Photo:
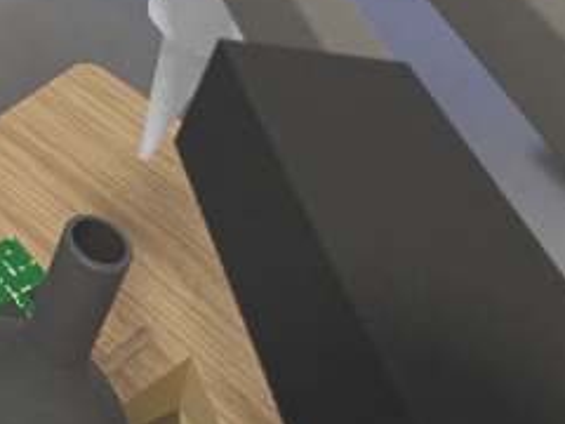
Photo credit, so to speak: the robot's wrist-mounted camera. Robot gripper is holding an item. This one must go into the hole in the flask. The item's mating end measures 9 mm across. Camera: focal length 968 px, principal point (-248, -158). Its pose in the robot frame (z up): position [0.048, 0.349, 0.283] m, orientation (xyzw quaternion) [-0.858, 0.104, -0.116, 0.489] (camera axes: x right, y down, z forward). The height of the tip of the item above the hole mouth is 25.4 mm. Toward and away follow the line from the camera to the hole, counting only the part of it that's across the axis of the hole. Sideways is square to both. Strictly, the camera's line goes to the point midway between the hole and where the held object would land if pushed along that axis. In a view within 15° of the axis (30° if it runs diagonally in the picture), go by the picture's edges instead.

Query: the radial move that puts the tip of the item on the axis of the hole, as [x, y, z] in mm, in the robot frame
[1.2, 2.7, 0.0]
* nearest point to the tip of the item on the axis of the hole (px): (139, 142)
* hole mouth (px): (98, 241)
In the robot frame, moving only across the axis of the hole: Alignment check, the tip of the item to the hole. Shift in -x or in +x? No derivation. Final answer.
+x
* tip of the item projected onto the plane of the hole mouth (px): (102, 254)
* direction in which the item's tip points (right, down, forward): [-0.10, 0.86, 0.49]
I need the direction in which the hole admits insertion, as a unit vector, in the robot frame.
[0.00, 0.00, -1.00]
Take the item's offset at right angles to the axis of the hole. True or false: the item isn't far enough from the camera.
True
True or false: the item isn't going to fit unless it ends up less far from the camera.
False
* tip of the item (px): (143, 155)
